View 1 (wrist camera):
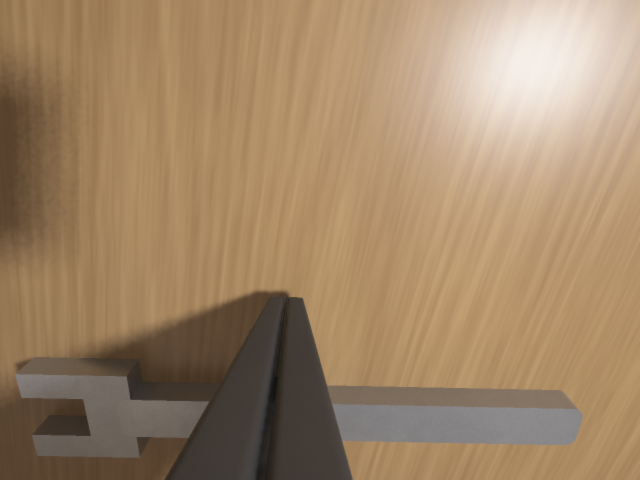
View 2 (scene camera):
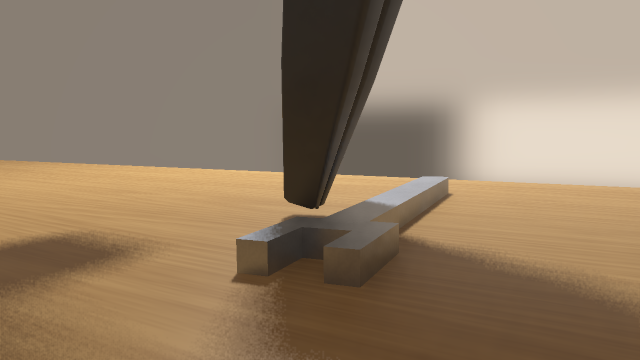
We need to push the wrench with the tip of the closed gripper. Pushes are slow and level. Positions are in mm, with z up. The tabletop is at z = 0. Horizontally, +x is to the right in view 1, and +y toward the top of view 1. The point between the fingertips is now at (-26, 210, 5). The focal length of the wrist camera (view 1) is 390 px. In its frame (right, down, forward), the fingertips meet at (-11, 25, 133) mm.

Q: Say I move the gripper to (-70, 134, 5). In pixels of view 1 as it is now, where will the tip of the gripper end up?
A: (183, 479)

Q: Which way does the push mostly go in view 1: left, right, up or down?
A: down

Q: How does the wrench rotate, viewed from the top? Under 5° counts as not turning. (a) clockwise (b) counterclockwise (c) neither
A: b
